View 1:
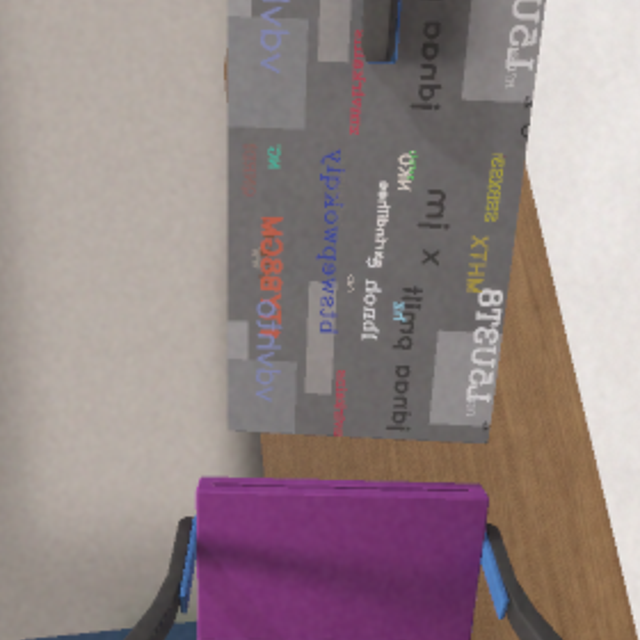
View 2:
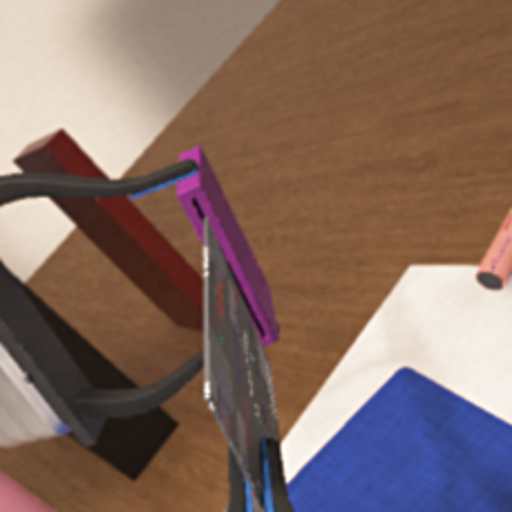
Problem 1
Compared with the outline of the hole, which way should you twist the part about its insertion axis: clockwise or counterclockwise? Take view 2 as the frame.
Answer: Twist it counterclockwise.
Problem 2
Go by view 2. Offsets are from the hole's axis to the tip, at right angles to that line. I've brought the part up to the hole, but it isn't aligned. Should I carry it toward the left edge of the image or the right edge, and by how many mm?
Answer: The left edge, 1.8 mm
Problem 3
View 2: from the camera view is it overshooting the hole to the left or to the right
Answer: to the right
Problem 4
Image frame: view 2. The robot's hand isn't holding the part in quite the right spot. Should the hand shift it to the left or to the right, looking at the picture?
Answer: It should shift it to the left.
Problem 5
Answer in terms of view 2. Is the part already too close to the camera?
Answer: No
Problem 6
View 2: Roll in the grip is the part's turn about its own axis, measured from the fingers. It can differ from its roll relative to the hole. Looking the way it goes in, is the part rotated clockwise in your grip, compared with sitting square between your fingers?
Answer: No
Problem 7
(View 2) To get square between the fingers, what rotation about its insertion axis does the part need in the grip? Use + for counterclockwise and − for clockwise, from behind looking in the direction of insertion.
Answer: -23°
